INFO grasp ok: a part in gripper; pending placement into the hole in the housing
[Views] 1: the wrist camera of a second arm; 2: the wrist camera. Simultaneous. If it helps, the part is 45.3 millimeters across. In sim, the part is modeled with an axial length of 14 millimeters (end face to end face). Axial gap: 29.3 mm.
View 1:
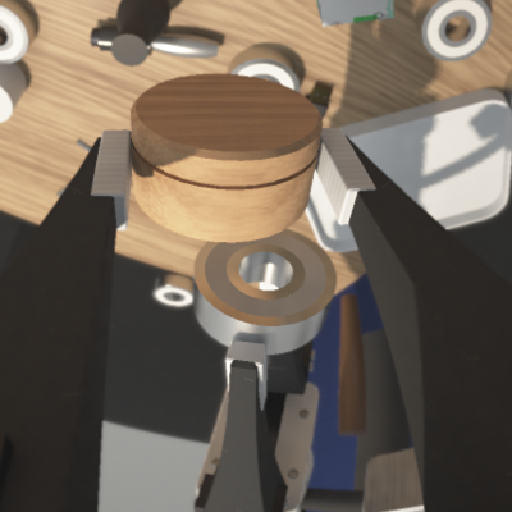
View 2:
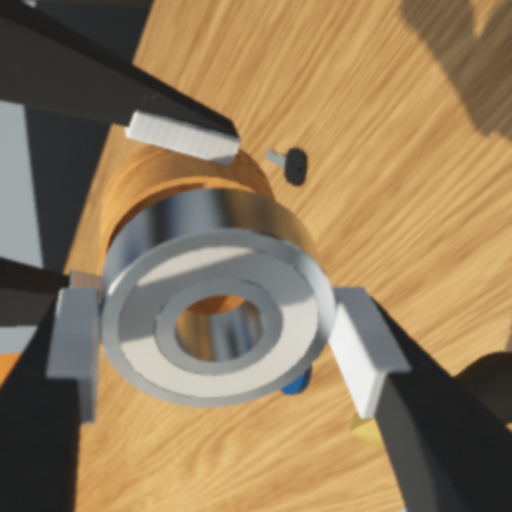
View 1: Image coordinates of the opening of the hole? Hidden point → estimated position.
(222, 184)
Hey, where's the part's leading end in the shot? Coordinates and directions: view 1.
(266, 270)
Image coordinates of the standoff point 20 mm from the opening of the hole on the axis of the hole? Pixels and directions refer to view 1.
(217, 238)
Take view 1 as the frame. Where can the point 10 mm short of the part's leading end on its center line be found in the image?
(262, 291)
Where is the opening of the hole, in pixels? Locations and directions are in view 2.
(195, 260)
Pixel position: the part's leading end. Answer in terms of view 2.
(212, 283)
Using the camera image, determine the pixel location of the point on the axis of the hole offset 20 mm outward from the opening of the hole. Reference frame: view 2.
(202, 312)
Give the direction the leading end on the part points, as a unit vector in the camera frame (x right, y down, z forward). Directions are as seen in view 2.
[0.00, -0.65, 0.76]
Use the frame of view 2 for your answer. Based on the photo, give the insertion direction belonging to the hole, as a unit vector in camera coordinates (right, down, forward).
[0.00, -0.66, 0.75]
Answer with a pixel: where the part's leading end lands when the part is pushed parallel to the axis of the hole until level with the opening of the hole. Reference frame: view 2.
(199, 207)
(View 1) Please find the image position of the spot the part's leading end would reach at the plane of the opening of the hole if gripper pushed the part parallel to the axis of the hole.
(279, 193)
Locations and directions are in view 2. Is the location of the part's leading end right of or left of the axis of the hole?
Right
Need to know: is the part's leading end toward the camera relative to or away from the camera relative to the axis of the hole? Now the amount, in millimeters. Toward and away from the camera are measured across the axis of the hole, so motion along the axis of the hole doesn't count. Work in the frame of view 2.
16.0 mm toward
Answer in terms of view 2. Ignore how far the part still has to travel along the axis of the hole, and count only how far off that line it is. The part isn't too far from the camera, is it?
No, it isn't.
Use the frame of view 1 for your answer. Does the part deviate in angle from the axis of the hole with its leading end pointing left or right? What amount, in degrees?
0 deg
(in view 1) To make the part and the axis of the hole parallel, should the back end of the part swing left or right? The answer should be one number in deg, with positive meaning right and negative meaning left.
0
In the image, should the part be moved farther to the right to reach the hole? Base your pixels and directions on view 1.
No
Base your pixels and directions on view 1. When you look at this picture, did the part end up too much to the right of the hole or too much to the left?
right
